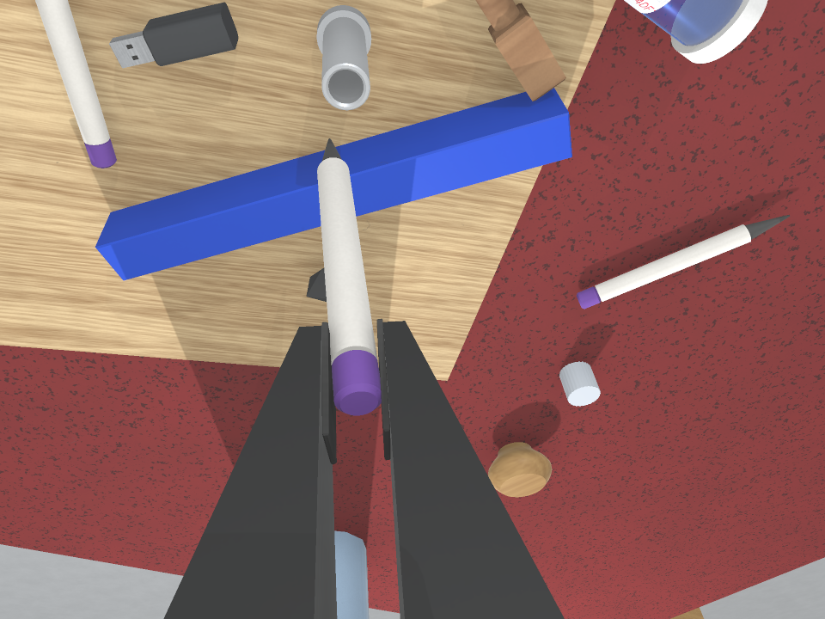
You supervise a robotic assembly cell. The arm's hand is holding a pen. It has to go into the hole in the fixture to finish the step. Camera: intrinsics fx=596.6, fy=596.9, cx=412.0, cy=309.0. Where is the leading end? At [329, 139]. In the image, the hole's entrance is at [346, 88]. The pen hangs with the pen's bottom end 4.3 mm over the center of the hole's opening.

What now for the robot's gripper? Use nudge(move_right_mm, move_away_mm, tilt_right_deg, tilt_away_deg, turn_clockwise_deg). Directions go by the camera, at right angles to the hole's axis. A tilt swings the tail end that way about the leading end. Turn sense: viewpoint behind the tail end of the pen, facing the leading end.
nudge(5.0, -14.0, -3, 2, 0)

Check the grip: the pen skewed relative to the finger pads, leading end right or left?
left

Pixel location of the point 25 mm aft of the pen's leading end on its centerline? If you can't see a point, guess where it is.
[334, 183]

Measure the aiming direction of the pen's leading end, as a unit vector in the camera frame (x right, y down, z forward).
[-0.15, -0.67, 0.72]

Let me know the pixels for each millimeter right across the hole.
3.5

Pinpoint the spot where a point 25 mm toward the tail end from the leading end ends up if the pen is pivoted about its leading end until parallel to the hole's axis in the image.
[329, 187]

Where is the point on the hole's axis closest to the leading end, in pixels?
[346, 94]
